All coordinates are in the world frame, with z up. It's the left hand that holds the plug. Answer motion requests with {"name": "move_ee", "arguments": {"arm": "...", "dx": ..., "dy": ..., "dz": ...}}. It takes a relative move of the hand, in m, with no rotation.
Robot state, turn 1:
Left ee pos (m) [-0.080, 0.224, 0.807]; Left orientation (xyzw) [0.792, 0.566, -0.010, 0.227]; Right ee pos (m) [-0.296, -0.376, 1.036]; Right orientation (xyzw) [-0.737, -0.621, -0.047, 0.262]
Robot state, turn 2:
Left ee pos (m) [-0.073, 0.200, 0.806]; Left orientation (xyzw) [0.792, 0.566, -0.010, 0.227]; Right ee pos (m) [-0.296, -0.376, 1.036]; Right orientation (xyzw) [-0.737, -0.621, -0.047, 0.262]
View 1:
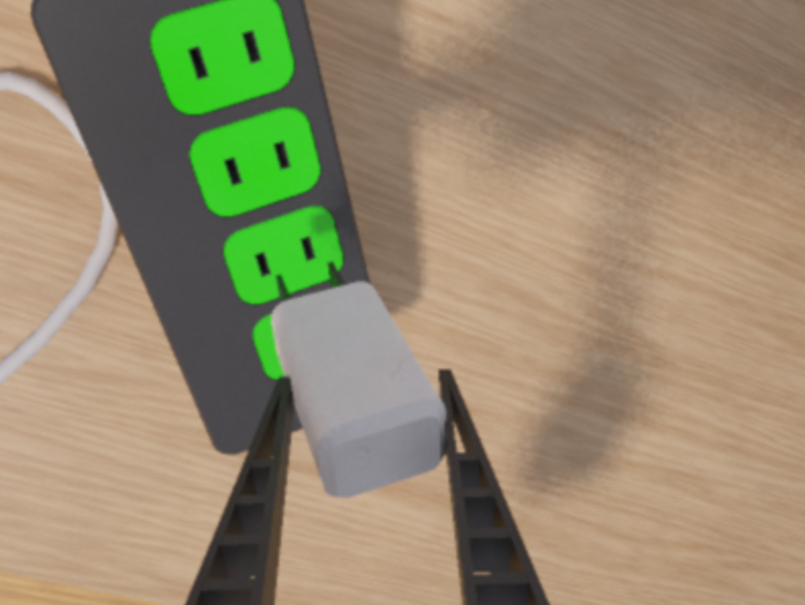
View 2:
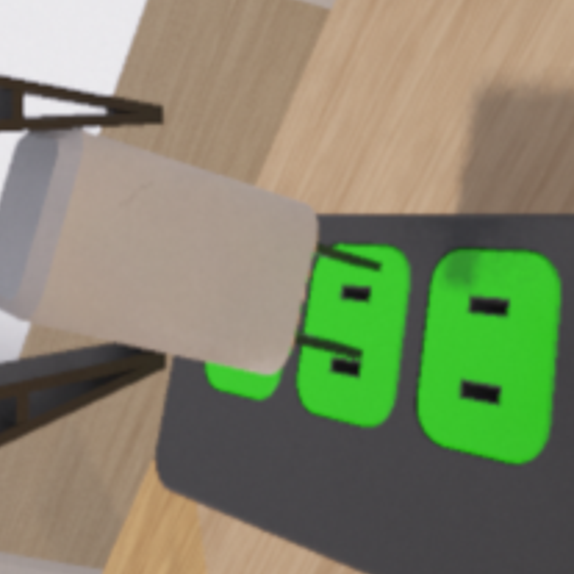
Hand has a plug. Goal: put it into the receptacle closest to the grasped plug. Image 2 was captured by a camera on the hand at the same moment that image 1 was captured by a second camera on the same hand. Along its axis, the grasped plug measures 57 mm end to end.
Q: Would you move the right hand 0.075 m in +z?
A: {"name": "move_ee", "arguments": {"arm": "right", "dx": 0.000, "dy": 0.000, "dz": 0.075}}
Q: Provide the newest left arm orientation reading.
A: [0.792, 0.566, -0.010, 0.227]
